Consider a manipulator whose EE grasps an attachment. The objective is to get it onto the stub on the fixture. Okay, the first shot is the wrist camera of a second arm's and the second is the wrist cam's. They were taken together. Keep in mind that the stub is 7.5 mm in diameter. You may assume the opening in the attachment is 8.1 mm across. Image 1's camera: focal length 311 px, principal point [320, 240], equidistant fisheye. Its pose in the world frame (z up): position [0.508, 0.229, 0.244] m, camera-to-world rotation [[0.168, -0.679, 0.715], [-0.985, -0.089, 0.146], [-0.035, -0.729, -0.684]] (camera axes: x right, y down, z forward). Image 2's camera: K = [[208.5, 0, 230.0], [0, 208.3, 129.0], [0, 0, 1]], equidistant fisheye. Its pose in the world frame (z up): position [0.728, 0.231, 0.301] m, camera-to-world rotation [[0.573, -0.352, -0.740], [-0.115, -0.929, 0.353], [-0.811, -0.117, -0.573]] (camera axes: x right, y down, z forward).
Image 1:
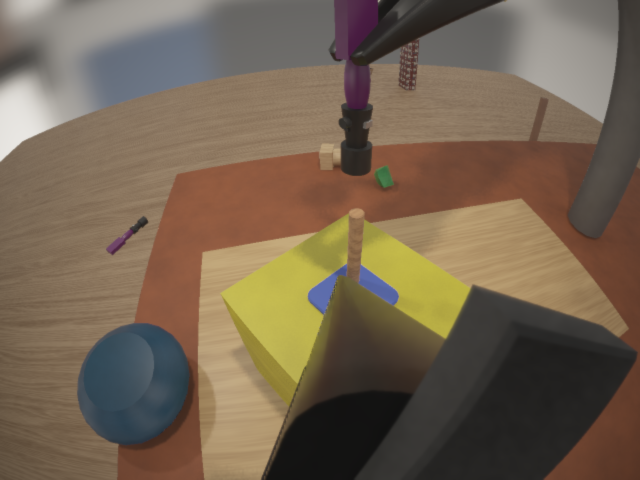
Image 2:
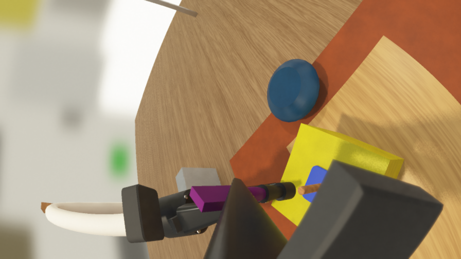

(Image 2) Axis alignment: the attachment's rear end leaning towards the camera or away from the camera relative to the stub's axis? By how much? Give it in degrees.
0.4° towards

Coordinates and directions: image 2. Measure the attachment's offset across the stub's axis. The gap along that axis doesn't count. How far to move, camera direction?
4.2 mm away from the camera.

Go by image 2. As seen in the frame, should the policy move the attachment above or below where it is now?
Below

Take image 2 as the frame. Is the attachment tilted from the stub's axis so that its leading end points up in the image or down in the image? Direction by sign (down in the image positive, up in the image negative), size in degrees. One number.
+0.5

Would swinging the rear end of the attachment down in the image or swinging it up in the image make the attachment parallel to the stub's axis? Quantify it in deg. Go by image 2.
0.5° down
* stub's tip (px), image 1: [356, 212]
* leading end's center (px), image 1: [355, 168]
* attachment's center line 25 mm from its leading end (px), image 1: [356, 115]
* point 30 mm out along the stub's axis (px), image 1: [359, 155]
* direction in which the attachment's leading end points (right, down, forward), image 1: [0.04, 0.73, 0.68]
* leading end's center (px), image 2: [289, 190]
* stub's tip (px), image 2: [300, 190]
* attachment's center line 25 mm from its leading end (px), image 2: [266, 193]
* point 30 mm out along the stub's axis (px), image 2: [277, 194]
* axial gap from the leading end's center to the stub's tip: 21.0 mm
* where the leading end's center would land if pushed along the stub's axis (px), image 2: [304, 188]
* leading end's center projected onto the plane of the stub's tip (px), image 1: [354, 206]

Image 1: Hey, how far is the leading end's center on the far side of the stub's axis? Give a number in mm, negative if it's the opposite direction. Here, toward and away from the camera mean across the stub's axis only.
+4.3

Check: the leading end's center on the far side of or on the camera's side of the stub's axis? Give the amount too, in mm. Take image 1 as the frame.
4.3 mm to the far side
